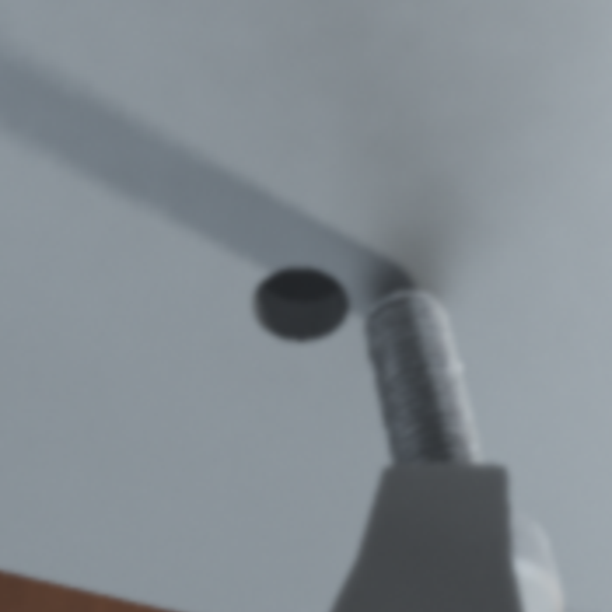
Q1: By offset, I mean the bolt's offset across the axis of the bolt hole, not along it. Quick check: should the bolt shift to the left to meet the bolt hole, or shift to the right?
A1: It should shift to the left.

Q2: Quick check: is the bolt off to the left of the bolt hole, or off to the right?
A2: It's off to the right.

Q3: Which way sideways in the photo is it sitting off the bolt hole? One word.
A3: right

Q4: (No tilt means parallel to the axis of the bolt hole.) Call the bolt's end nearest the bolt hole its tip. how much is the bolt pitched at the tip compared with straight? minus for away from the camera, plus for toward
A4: +2°

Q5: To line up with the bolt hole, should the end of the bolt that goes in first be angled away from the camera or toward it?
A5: away

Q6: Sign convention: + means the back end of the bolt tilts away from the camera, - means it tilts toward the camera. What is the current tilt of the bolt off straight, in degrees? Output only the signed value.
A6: +2

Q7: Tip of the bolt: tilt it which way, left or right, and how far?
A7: 9° to the right
